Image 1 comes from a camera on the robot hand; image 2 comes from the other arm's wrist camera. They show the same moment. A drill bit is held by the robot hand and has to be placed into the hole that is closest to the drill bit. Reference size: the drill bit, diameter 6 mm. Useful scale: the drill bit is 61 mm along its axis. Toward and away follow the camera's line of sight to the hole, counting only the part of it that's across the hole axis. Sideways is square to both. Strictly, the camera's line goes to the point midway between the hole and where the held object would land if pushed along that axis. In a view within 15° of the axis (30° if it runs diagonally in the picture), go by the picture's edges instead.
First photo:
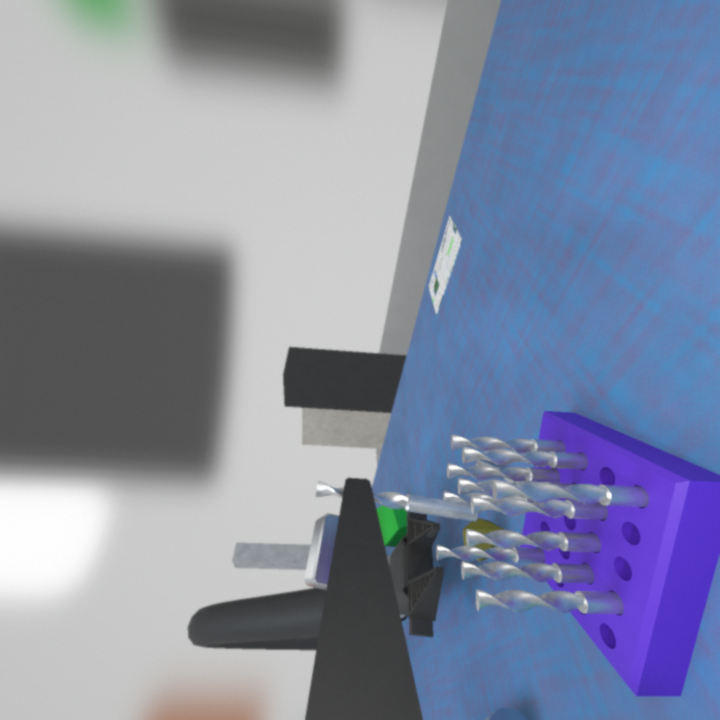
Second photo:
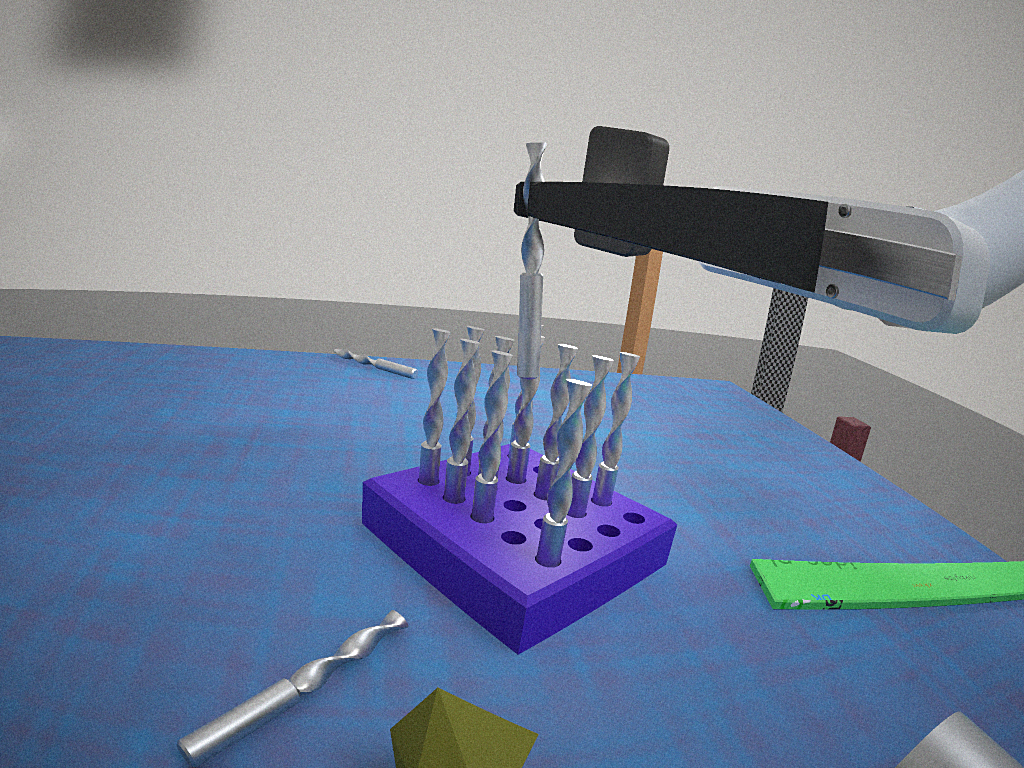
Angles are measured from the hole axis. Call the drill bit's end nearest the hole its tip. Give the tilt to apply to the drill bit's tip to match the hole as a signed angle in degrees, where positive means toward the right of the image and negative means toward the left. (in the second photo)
-5°
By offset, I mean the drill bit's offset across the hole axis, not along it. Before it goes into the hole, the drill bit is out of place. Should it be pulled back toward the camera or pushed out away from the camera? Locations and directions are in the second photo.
Pulled back
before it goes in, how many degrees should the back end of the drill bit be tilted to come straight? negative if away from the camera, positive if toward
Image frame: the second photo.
+3°
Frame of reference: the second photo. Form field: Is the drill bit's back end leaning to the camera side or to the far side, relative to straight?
The back end leans 3° to the far side.
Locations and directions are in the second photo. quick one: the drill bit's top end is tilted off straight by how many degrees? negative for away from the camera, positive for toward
-3°
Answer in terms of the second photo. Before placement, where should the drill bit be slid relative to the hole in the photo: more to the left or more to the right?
It should be slid more to the right.
